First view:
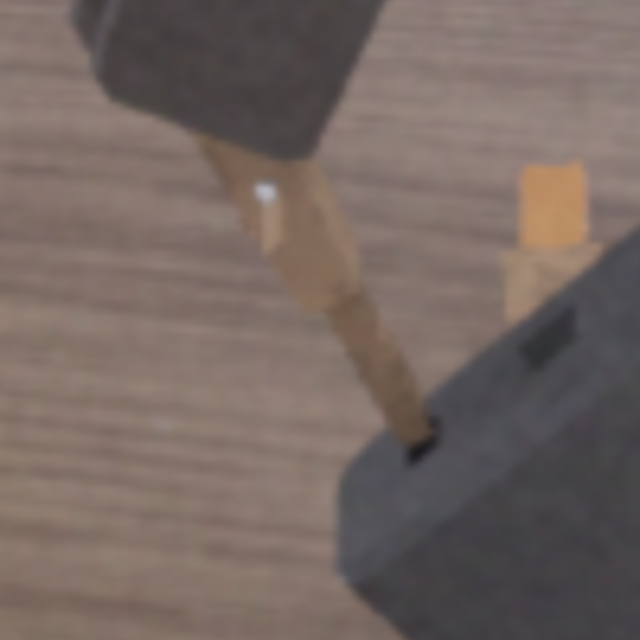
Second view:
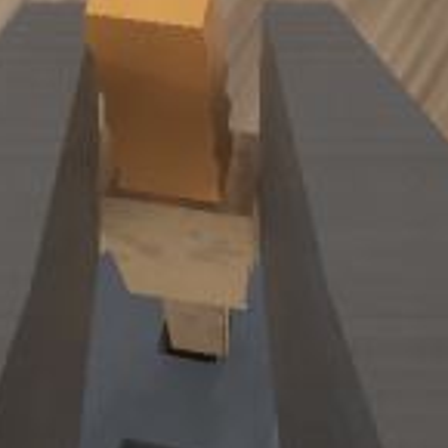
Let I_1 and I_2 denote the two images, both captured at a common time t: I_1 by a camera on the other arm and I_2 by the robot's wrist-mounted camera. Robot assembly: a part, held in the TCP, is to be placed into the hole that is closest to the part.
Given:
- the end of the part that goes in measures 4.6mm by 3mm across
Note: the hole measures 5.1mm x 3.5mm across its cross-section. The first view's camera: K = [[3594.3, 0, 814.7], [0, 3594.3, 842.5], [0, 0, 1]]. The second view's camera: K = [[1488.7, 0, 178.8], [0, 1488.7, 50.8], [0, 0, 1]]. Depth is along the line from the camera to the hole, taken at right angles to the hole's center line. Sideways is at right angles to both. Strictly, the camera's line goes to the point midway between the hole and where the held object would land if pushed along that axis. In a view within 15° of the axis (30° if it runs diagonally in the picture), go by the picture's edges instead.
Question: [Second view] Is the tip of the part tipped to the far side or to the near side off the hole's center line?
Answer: far side

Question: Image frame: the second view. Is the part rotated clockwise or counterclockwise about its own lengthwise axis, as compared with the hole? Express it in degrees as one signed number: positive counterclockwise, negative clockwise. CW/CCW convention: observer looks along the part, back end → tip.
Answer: 3

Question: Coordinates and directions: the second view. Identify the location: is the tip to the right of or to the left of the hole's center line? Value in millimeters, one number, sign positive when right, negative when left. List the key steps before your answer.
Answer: Tip at (202, 340), hole at (189, 341)
Gap along the axis ≈ 0.4 mm
Pushed straight in, it lands at (202, 343)
Its miss has a component of 13.0 px right
Scale that way ≈ 11.85 px/mm
Offset = 13.0 / 11.85 = 1.1 mm
Answer: 1.1

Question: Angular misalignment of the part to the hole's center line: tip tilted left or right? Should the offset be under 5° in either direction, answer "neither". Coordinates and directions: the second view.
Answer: neither

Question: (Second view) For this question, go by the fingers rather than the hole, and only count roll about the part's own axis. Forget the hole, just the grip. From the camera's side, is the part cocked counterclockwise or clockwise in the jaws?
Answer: clockwise

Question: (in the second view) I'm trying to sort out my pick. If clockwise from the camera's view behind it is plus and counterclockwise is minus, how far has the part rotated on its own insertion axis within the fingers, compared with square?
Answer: 11°
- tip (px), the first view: (418, 432)
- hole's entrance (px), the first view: (422, 442)
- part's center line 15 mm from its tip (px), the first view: (332, 279)
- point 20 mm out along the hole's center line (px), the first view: (247, 275)
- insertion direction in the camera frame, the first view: [0.62, 0.59, 0.51]
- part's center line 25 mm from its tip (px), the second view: (184, 216)
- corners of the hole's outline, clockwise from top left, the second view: (165, 319), (223, 330), (214, 364), (155, 352)
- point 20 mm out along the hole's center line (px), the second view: (187, 182)
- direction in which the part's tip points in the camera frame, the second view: [0.06, 0.51, 0.86]
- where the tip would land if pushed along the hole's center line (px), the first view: (422, 435)

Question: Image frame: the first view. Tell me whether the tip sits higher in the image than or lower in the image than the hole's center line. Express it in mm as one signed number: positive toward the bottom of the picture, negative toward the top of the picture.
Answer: -0.4
